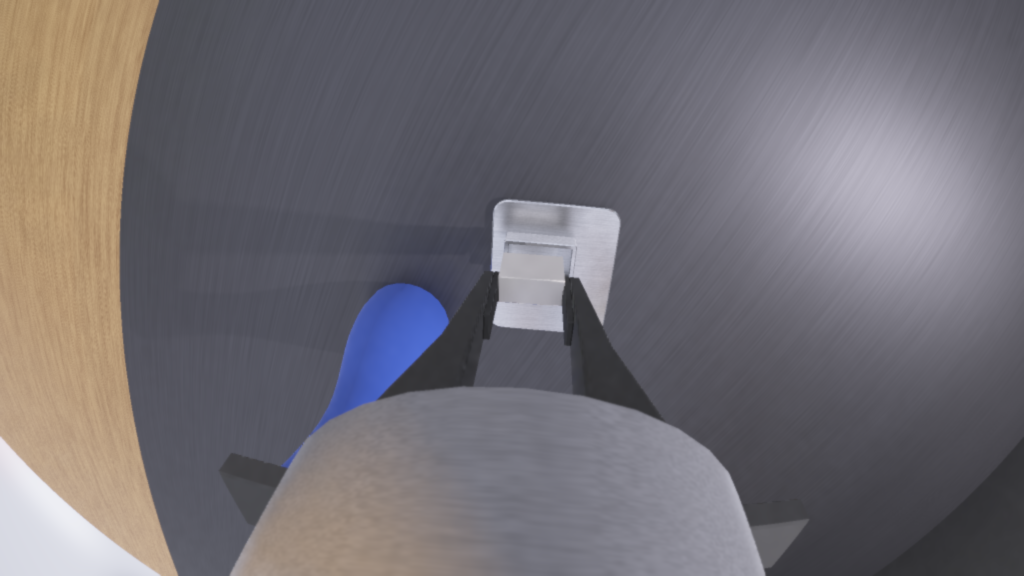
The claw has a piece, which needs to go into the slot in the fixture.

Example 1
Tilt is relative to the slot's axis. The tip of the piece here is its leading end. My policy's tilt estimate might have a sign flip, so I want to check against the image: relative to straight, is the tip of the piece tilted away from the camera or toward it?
The tip is tilted toward the camera.
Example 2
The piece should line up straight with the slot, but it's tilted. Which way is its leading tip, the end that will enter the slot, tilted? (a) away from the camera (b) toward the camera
b
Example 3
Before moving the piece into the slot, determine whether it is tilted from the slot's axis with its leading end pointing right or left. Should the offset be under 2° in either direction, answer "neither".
neither
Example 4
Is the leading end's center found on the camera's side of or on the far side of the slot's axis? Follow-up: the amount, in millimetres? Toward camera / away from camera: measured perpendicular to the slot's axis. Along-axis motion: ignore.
Camera's side, 3 mm
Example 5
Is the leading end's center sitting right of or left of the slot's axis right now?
Left
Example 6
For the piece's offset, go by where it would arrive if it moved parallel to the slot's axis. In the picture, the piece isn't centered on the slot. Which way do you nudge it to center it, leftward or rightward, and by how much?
Rightward, 3 mm
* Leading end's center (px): (532, 266)
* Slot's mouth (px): (539, 262)
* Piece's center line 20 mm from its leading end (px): (530, 291)
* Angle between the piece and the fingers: 4°
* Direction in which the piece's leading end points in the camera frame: [0.07, -0.49, 0.87]
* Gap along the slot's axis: 12 mm
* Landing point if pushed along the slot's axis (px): (533, 254)
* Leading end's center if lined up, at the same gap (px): (538, 273)
